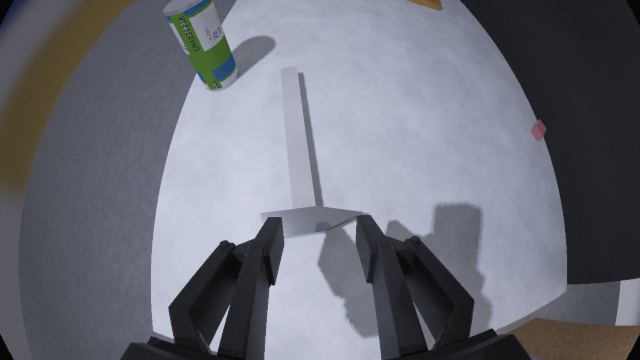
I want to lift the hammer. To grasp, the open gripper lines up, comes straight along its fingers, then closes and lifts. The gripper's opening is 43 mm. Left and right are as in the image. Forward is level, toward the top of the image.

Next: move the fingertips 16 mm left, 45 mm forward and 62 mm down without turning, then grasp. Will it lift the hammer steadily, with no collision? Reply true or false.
true
